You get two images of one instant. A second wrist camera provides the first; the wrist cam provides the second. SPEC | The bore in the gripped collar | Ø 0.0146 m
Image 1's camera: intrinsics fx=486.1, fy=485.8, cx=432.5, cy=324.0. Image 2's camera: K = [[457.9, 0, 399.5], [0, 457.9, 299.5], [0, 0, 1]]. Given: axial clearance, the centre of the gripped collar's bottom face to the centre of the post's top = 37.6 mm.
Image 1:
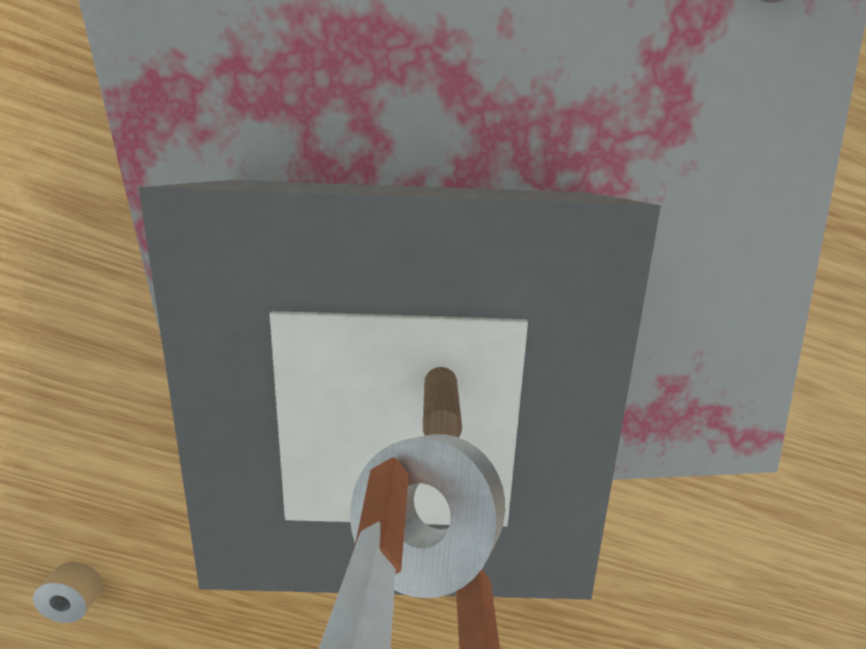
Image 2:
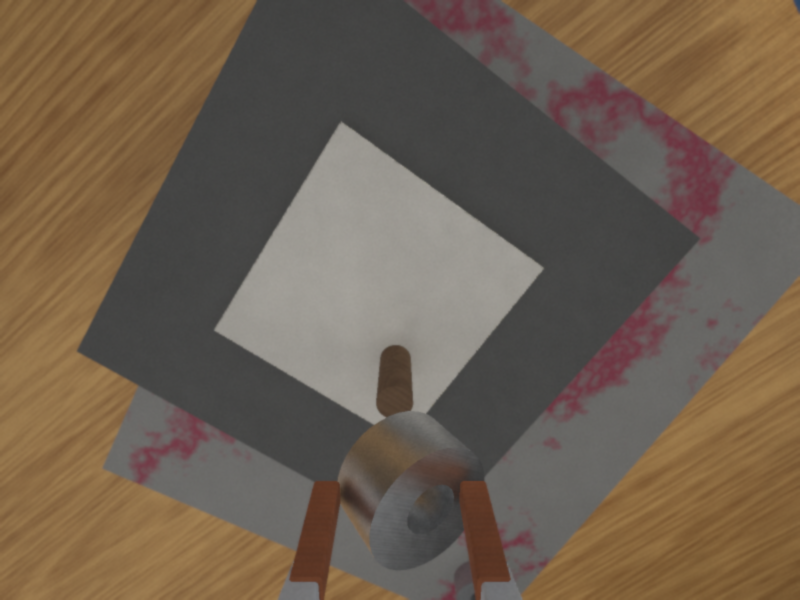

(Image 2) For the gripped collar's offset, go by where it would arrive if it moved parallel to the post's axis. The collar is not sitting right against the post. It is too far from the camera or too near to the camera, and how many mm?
Too near to the camera, by 2 mm.

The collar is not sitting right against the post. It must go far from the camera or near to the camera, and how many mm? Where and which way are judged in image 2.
Far from the camera, by 2 mm.

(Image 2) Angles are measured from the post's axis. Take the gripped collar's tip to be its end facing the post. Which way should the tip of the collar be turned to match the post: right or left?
Right

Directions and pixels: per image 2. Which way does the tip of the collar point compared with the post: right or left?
Left
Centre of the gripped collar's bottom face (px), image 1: [439, 501]
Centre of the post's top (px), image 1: [442, 427]
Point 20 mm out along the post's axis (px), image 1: [443, 461]
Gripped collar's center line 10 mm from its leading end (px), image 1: [430, 508]
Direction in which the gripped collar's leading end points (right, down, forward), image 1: [0.26, 0.17, 0.95]
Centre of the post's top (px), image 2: [394, 403]
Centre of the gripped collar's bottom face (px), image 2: [393, 466]
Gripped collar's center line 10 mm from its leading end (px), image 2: [412, 487]
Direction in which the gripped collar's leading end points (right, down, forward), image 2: [-0.52, -0.30, 0.80]
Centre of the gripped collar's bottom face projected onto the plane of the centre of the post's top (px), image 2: [394, 399]
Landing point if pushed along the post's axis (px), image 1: [438, 429]
